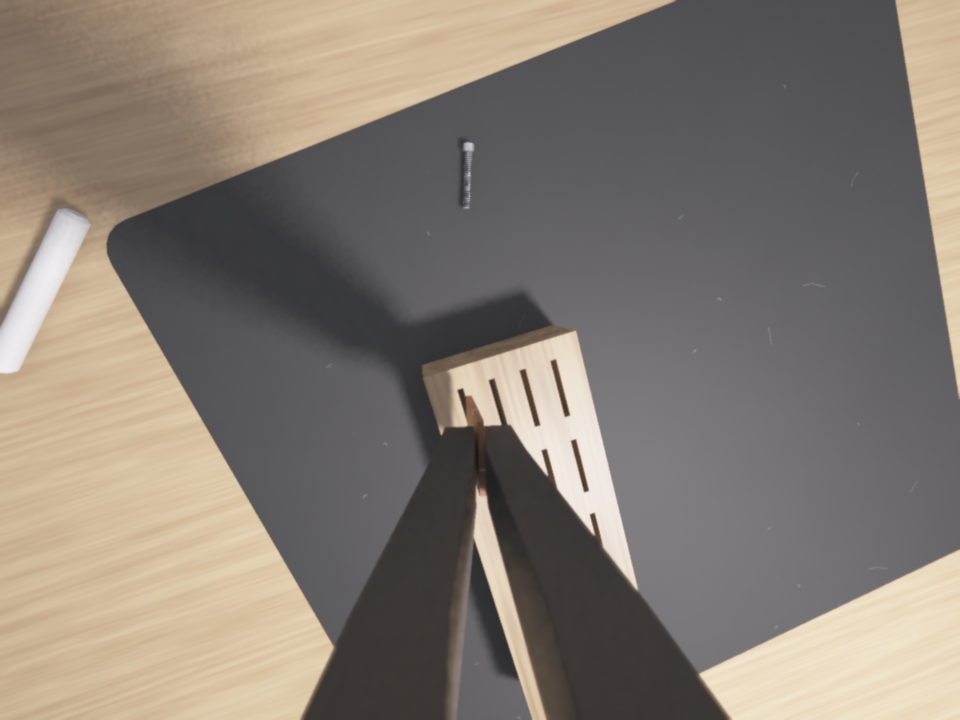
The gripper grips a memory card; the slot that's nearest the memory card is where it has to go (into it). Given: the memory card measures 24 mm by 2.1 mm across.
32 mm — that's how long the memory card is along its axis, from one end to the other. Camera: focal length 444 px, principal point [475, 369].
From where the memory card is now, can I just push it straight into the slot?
Not yet. Twist the memory card 14.3° counterclockwise, as seen from its back end. Move the memory card 1 mm right. Then guide it straight in.
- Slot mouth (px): [468, 417]
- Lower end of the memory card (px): [469, 426]
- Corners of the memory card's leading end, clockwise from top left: [465, 395], [471, 395], [473, 457], [468, 457]
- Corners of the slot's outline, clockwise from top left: [456, 389], [463, 387], [480, 444], [474, 446]
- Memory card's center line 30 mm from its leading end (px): [480, 457]
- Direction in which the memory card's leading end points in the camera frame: [-0.13, -0.18, 0.98]
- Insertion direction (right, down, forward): [-0.13, -0.18, 0.98]
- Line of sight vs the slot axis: 17.8°
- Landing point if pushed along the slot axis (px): [466, 418]
